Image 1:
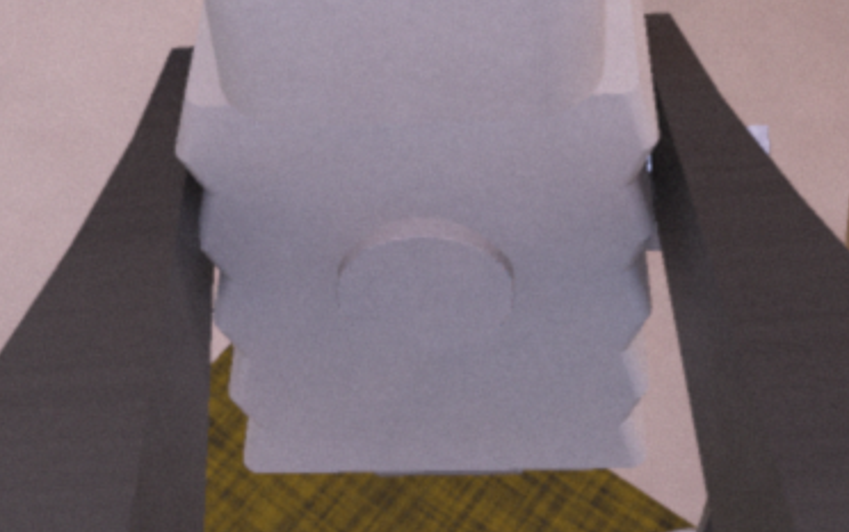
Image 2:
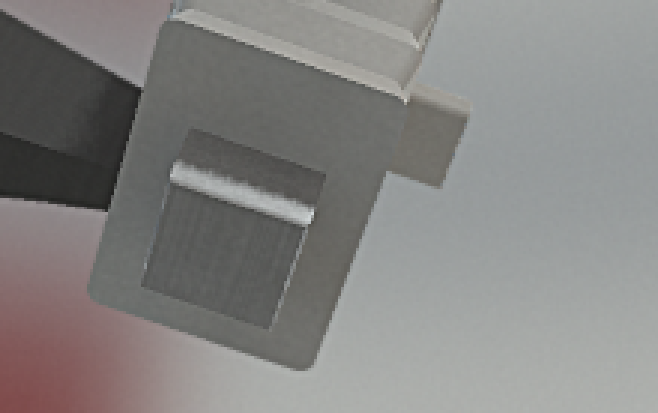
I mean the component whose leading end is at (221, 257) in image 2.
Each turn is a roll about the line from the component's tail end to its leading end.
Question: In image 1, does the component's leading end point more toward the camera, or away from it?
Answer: Away
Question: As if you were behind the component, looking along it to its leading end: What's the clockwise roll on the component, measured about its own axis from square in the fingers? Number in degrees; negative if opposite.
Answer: 4
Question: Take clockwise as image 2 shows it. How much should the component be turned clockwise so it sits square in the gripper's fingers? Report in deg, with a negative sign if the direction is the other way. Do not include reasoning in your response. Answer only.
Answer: 4
